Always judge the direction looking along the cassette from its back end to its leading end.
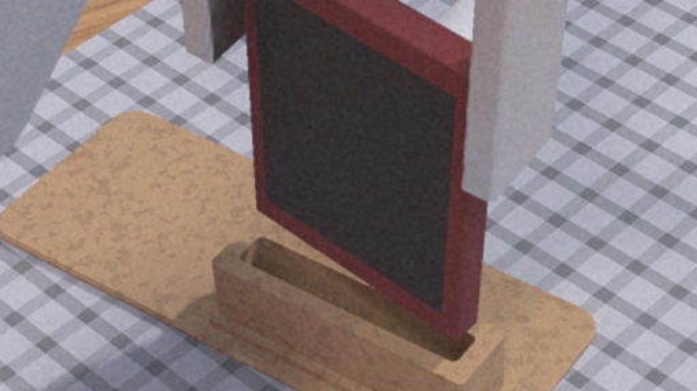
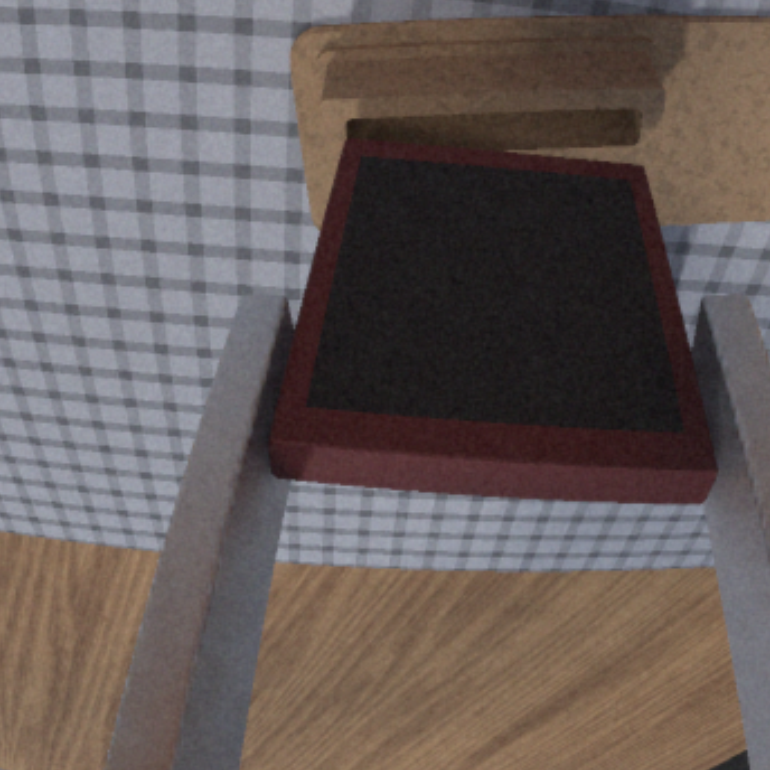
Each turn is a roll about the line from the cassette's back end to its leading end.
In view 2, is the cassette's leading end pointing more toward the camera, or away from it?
Away
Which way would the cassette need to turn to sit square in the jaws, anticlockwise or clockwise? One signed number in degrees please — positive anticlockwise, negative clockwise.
6.1
